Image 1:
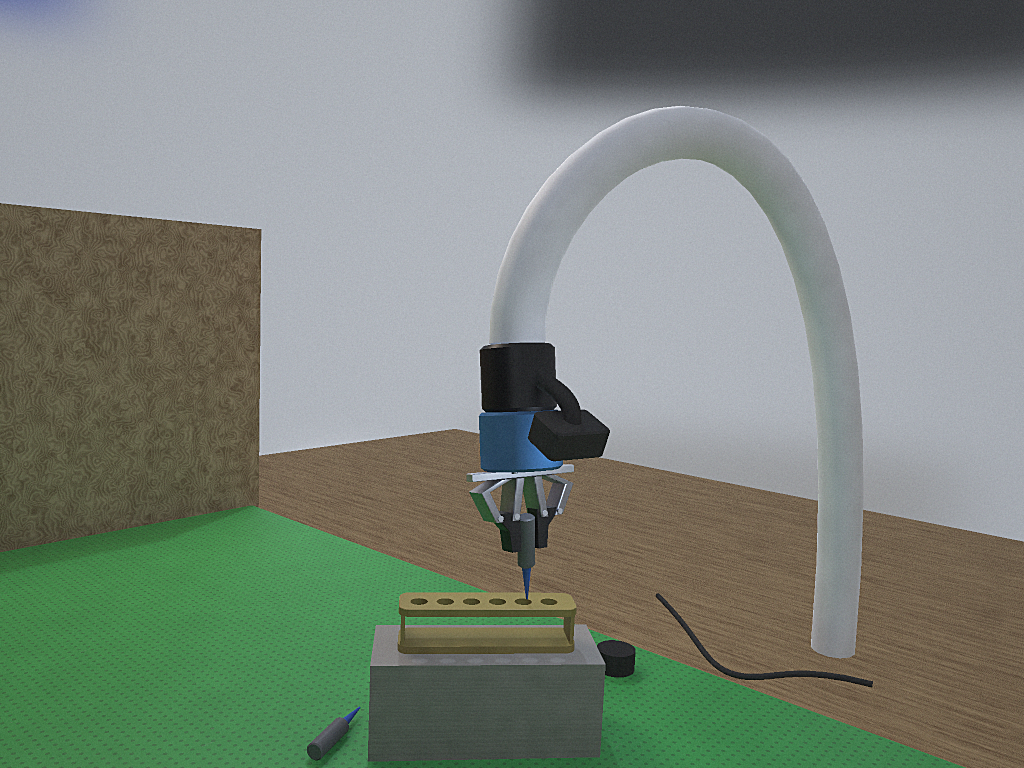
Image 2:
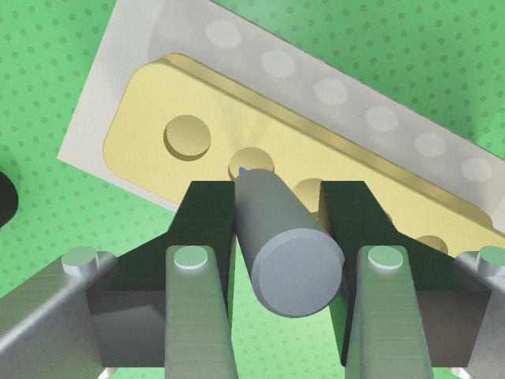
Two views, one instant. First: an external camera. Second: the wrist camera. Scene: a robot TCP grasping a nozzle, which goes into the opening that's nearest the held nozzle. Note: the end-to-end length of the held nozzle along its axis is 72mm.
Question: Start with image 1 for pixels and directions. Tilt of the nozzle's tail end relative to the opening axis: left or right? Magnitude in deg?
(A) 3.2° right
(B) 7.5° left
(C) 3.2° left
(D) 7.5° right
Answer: C

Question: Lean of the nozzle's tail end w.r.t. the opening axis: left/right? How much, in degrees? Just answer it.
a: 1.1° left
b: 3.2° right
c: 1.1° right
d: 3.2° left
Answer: d

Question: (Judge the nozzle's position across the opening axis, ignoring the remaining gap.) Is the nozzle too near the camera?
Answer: No

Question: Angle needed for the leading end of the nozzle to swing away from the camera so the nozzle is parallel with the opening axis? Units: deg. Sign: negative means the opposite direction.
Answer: -9.2

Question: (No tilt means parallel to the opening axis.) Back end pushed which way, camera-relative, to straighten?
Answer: Away from the camera.
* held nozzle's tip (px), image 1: (526, 598)
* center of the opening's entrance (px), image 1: (523, 601)
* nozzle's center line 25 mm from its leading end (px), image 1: (526, 570)
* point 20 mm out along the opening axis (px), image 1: (524, 577)
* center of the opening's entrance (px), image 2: (251, 169)
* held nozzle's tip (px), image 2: (241, 169)
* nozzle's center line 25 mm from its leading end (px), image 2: (253, 191)
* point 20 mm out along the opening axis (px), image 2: (251, 194)
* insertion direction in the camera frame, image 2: [0.00, -0.35, 0.94]
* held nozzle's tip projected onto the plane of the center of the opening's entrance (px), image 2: (241, 167)
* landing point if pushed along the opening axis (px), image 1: (526, 601)

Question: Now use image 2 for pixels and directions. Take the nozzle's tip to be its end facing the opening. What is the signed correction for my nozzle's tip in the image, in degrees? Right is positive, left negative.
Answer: 7.7°

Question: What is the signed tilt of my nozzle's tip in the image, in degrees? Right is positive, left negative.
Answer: -7.7°
